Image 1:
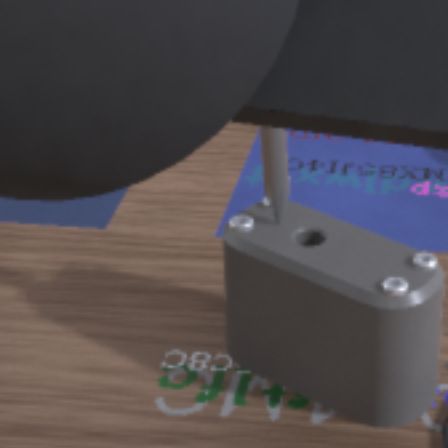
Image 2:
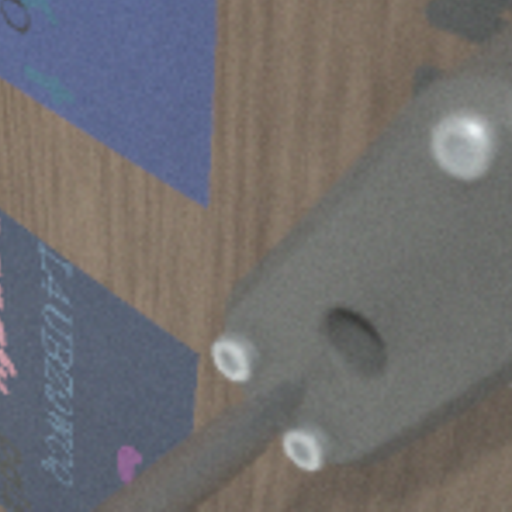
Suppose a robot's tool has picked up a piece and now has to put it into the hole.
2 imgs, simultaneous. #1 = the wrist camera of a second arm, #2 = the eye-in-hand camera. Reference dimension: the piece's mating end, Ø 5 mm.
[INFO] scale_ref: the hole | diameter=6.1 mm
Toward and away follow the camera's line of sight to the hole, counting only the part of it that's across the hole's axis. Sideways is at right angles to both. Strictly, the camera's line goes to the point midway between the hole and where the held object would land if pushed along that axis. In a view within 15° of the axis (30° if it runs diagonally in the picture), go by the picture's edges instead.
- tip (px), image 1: (279, 223)
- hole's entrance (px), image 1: (309, 236)
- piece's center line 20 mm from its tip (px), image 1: (273, 138)
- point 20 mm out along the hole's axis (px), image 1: (309, 149)
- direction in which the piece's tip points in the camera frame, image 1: [-0.03, 0.88, 0.47]
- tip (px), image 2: (304, 378)
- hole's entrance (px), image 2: (351, 343)
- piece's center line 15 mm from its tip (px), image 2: (176, 485)
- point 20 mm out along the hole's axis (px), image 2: (164, 485)
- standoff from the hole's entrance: 0.2 mm
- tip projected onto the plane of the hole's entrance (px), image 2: (306, 377)
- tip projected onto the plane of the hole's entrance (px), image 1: (279, 224)
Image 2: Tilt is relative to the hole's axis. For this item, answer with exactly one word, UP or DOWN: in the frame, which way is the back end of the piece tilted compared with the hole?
DOWN
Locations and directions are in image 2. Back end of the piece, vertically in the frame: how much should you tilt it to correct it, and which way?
2.7°, up
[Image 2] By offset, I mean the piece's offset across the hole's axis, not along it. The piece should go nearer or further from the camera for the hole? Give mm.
Nearer, 7.8 mm.
